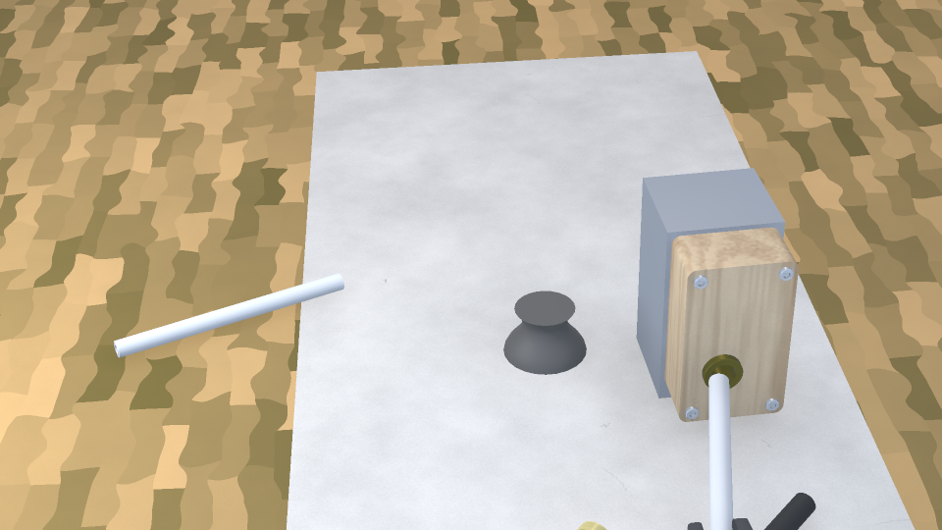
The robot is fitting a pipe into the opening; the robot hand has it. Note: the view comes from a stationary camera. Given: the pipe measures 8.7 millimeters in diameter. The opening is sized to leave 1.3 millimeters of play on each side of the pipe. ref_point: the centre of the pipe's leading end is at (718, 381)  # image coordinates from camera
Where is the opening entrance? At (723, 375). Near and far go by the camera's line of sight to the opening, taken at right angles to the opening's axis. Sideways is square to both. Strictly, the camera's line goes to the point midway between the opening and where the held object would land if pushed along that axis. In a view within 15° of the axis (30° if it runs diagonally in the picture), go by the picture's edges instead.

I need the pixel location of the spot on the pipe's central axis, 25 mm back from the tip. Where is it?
(719, 417)
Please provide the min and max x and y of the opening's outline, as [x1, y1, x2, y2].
[710, 364, 736, 385]
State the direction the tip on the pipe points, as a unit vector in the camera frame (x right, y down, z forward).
[0.13, -0.52, 0.84]
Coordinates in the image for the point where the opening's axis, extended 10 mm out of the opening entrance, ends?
(729, 389)
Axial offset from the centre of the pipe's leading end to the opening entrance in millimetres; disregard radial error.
4 mm
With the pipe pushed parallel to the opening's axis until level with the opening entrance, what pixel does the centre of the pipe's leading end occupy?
(716, 375)
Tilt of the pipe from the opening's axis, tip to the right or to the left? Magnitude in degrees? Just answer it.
Right, 13°
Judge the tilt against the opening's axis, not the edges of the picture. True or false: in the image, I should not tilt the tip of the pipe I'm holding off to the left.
False
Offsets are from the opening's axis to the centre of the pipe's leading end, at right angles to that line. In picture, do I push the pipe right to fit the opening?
Yes
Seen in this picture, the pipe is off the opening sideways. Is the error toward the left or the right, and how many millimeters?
Toward the left, 3 mm
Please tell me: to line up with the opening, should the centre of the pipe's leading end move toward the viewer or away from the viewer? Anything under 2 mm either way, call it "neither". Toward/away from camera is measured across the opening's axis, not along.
neither
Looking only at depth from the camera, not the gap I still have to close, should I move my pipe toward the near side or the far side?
Toward the far side.
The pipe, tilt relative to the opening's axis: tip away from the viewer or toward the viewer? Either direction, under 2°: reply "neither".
Away
